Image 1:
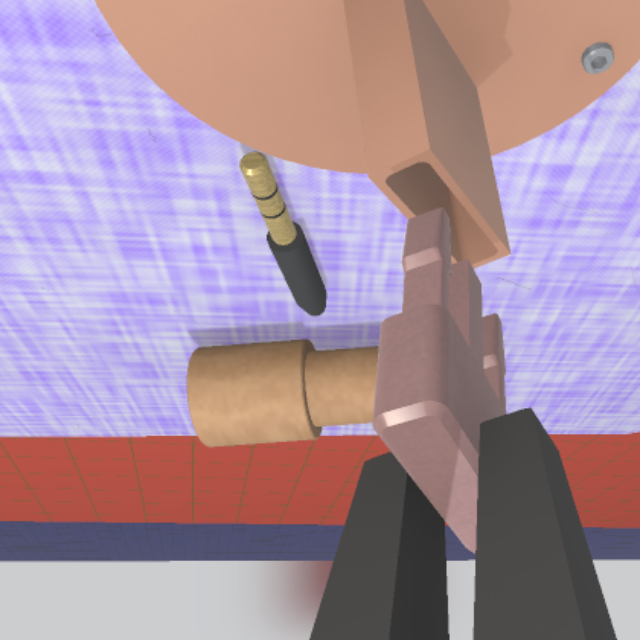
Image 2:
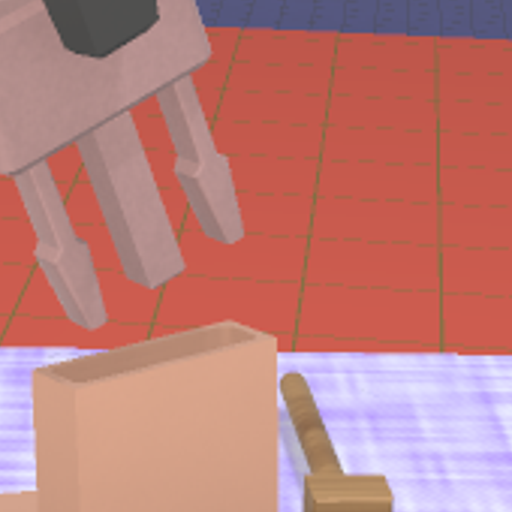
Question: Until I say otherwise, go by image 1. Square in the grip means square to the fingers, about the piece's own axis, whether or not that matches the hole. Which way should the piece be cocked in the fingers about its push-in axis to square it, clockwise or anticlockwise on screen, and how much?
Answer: anticlockwise, 4°

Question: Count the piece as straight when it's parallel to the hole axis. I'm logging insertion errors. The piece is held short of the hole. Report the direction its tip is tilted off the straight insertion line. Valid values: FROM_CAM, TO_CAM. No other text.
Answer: FROM_CAM

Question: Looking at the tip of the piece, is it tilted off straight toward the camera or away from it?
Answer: Away

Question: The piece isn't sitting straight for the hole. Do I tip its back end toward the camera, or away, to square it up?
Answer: Away

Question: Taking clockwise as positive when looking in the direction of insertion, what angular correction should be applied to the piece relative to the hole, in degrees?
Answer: -4°

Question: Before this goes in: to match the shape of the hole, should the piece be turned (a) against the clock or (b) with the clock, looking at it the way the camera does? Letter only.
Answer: a

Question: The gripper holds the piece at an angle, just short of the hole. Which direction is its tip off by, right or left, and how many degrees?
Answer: Right, 6 degrees

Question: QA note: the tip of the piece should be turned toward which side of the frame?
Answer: Left

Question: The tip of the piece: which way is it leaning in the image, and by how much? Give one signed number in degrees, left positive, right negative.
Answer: -6°
